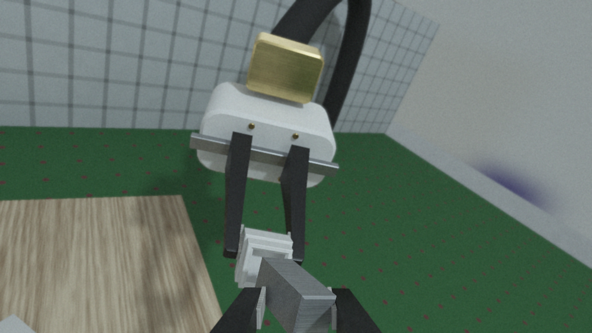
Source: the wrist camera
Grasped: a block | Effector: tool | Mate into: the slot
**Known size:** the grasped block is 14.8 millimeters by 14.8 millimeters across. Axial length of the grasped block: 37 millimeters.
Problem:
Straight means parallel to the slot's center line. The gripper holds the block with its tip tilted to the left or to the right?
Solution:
The tip is tilted to the left.
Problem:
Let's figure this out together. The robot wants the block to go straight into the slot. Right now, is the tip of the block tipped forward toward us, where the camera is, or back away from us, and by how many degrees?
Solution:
Forward toward us, 8.2 degrees.
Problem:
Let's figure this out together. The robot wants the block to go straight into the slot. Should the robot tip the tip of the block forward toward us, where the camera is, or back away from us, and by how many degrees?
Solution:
Back away from us, 8.2 degrees.
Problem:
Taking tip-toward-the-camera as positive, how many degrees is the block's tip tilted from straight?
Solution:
8.2 degrees
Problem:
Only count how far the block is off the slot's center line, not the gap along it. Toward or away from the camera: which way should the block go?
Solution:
Away from the camera
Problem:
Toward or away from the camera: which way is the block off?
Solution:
Toward the camera
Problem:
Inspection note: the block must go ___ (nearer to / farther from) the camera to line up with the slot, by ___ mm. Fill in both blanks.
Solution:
Farther from, 4.1 mm
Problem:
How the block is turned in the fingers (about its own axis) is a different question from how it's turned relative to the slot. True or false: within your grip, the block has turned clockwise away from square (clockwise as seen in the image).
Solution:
True
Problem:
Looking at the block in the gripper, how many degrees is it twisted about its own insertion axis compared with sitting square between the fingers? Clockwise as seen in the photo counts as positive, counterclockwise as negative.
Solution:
15.1°
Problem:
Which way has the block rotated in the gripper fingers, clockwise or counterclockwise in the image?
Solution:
Clockwise
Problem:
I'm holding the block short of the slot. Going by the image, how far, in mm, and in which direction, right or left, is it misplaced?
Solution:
2.4 mm, right
